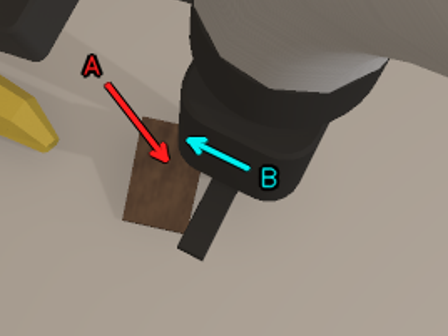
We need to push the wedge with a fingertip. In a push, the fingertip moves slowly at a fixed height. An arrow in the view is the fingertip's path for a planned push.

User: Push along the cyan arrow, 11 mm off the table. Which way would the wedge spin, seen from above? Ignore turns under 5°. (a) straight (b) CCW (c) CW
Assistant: b
